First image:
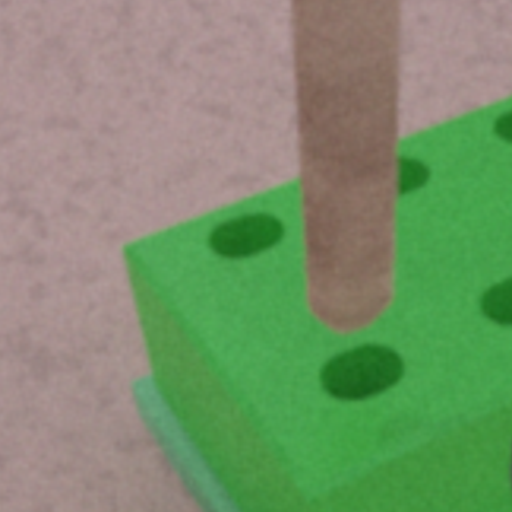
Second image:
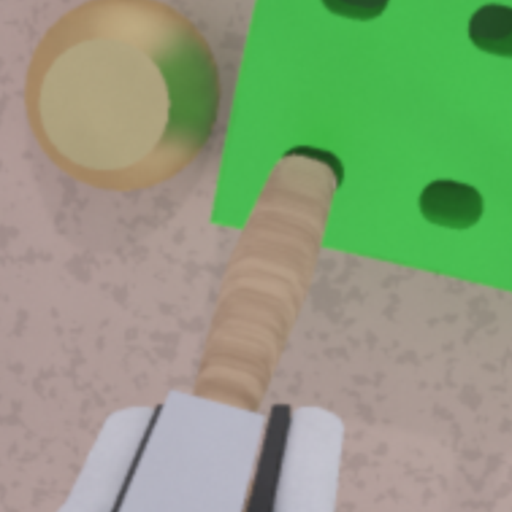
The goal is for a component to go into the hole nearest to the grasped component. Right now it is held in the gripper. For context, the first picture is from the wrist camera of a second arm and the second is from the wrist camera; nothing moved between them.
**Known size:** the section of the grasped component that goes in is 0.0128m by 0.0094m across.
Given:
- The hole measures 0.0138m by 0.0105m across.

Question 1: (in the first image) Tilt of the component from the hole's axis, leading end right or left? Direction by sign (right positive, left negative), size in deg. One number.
-1
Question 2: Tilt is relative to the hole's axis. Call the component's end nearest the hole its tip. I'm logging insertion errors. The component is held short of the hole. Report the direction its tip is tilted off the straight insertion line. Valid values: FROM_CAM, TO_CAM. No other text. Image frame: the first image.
FROM_CAM
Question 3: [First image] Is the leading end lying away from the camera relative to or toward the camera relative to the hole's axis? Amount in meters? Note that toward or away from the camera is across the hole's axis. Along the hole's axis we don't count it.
away, 0.0012 m
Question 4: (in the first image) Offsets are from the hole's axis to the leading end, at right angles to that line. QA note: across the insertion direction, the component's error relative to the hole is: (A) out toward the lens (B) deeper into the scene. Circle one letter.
B
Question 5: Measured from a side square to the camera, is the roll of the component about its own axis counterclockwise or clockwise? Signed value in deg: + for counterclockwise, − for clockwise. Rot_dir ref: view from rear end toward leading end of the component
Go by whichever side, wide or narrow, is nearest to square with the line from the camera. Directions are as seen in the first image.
27
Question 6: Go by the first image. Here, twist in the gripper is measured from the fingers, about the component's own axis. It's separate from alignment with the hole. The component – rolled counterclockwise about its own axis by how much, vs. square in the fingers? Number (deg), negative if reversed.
-18
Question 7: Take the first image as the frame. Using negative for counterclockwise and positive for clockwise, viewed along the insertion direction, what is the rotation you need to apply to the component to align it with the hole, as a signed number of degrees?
-4°
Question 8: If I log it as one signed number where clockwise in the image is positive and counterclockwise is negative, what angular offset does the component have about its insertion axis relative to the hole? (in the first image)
4°
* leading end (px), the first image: [350, 316]
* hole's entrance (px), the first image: [361, 371]
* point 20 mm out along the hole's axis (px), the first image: [358, 271]
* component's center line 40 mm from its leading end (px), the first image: [347, 76]
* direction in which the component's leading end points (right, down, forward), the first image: [-0.02, 0.58, 0.81]
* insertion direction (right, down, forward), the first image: [0.00, 0.61, 0.79]
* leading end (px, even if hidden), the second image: [305, 175]
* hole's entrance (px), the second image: [311, 171]
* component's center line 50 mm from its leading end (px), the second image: [269, 272]
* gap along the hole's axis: 0.0104 m
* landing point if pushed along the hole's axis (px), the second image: [310, 162]
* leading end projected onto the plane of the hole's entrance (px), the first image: [352, 366]
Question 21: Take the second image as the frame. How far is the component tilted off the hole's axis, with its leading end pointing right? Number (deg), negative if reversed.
1
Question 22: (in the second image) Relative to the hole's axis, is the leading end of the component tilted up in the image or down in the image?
up
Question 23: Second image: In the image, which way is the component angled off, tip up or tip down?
Tip up
